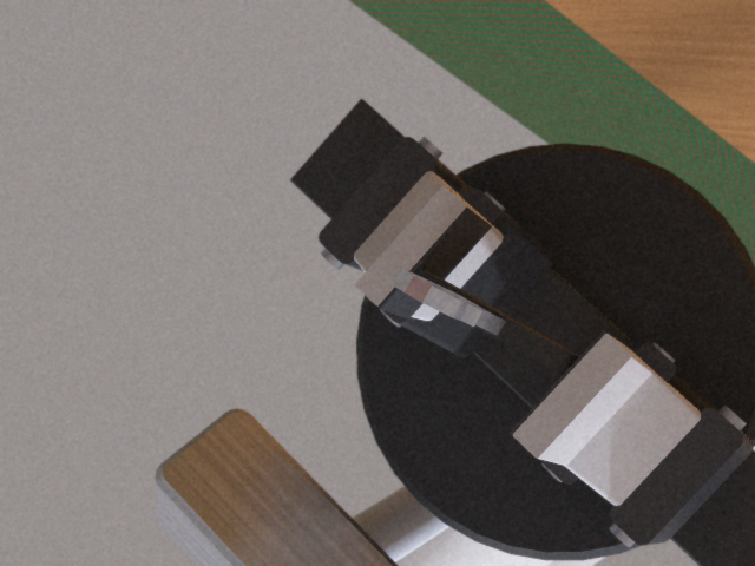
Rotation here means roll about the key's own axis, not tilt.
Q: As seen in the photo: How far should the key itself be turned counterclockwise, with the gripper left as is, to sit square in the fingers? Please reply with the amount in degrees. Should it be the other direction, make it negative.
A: -13
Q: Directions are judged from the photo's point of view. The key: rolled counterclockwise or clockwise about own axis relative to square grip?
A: counterclockwise
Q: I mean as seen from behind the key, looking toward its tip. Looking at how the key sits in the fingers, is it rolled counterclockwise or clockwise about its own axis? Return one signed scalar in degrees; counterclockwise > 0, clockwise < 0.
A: -13
